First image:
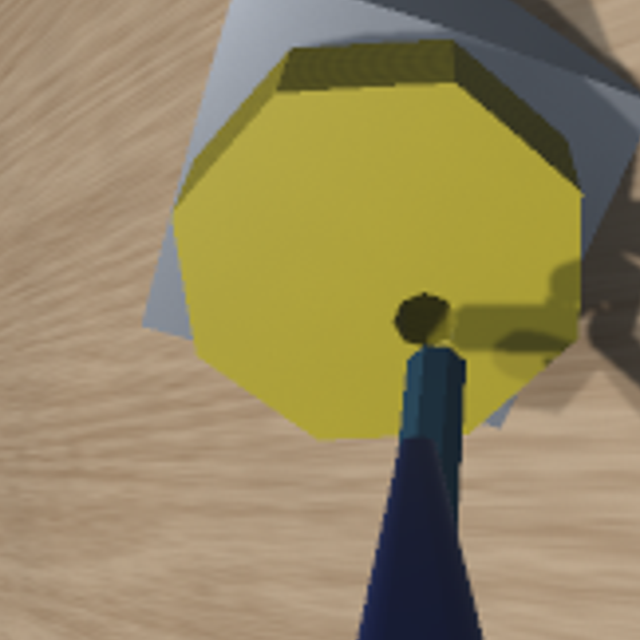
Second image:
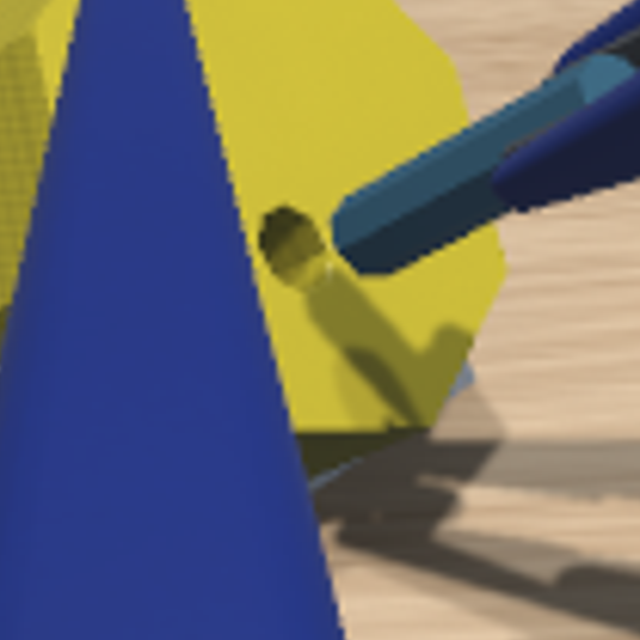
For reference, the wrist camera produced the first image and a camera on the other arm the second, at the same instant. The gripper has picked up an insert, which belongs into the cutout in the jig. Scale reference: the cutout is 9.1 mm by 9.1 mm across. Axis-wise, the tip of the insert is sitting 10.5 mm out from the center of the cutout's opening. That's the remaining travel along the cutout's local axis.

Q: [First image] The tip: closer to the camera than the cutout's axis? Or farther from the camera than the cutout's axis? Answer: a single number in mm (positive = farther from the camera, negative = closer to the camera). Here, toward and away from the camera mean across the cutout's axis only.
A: 2

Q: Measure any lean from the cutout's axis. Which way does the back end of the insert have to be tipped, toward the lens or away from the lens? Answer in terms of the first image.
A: Toward the lens

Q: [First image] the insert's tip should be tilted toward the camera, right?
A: no
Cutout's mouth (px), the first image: [425, 321]
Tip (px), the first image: [436, 369]
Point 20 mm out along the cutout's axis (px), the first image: [425, 394]
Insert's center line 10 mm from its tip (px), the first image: [433, 412]
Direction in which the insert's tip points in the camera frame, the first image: [0.06, -0.72, 0.70]
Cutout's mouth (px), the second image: [294, 248]
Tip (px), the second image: [365, 237]
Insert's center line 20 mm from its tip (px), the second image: [492, 168]
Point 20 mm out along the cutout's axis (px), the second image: [427, 179]
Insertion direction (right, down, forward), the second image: [-0.61, 0.34, 0.71]
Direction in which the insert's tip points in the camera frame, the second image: [-0.54, 0.33, 0.78]
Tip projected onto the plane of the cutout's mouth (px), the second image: [297, 272]
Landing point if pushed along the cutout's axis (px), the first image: [436, 332]

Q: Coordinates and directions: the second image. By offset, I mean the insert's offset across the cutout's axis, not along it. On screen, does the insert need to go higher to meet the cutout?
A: Yes

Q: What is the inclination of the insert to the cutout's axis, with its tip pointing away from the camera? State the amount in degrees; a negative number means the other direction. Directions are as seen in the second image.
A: 5
